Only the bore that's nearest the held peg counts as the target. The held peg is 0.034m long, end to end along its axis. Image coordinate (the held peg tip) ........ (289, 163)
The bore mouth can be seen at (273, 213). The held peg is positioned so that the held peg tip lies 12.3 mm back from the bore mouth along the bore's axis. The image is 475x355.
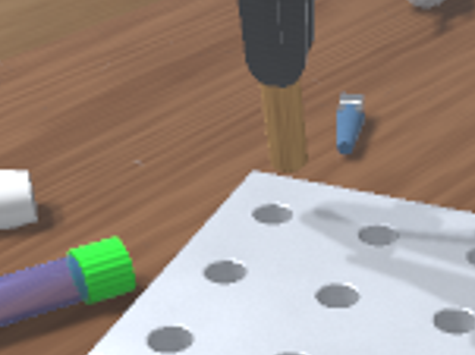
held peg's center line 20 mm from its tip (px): (281, 92)
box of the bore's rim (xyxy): [253, 203, 292, 223]
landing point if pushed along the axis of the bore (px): (291, 209)
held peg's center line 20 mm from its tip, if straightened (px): (285, 82)
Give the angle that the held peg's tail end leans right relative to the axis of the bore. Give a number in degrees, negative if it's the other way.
-2.9
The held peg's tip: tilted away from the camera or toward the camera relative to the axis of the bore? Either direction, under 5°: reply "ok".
away
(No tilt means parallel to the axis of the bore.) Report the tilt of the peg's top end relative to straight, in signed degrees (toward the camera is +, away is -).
+11.5°
